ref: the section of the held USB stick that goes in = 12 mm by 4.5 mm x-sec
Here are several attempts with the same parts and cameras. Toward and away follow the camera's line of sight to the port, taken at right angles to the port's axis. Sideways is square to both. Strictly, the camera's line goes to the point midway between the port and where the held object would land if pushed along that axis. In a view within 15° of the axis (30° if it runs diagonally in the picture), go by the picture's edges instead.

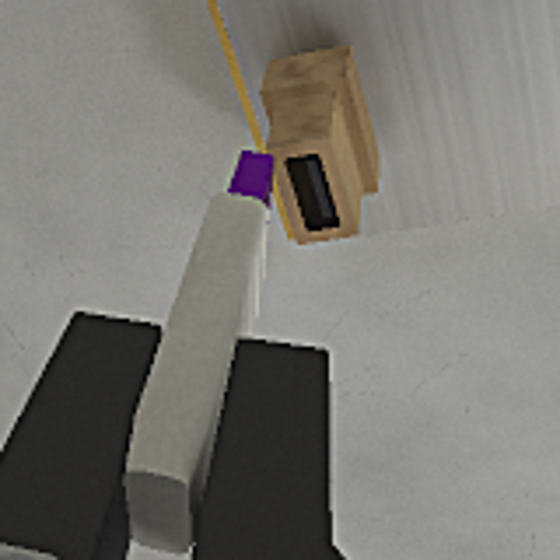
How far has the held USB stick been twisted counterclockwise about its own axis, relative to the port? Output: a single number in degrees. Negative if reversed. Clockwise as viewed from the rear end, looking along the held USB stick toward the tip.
-21
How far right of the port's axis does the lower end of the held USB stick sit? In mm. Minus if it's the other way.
-8
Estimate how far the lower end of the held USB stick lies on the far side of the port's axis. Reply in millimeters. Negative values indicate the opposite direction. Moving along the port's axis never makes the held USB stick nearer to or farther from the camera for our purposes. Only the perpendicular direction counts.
-1
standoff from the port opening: 3 mm

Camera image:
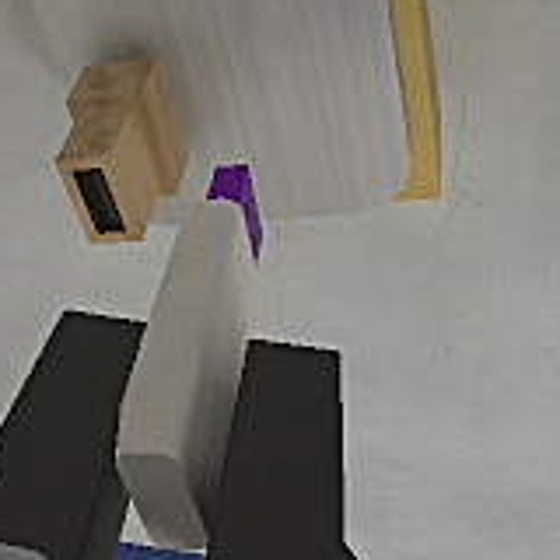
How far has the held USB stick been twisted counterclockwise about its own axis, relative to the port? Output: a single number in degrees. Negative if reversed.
-2
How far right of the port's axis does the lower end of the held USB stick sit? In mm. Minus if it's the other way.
19
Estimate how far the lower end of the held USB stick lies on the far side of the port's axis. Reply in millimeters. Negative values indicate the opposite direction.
-14
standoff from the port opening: 5 mm
